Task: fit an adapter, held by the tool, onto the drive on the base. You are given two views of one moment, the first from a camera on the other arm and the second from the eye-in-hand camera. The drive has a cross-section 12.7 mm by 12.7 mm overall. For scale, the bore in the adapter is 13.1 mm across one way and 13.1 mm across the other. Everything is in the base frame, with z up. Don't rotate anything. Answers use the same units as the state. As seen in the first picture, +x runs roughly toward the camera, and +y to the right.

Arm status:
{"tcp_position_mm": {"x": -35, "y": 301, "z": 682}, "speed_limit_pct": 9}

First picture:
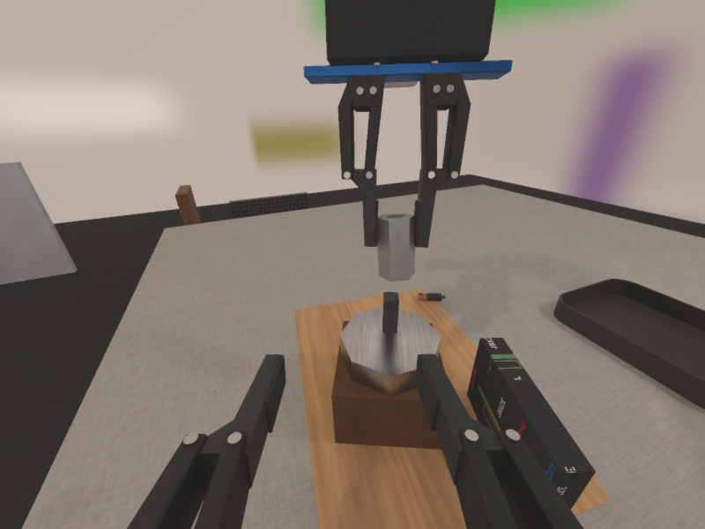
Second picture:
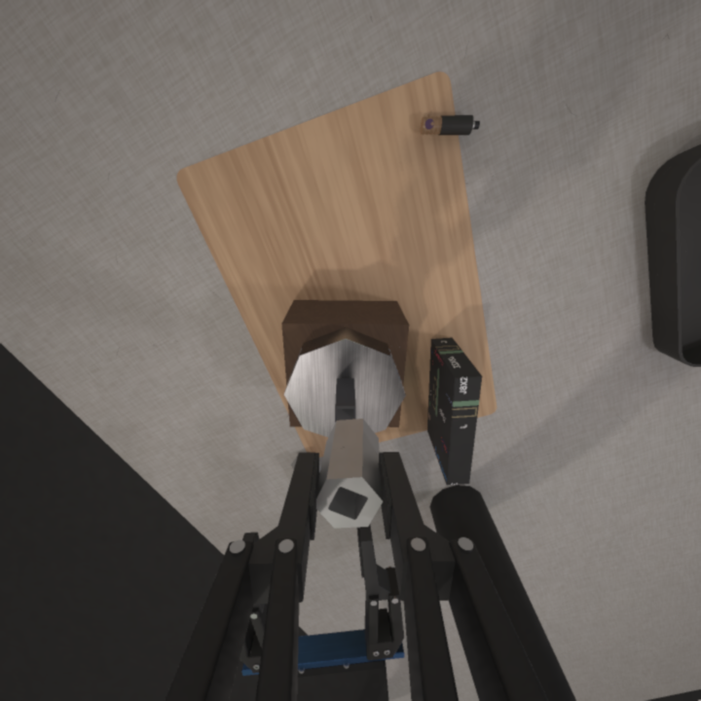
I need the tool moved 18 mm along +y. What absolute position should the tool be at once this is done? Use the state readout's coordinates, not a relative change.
{"x": -35, "y": 319, "z": 682}
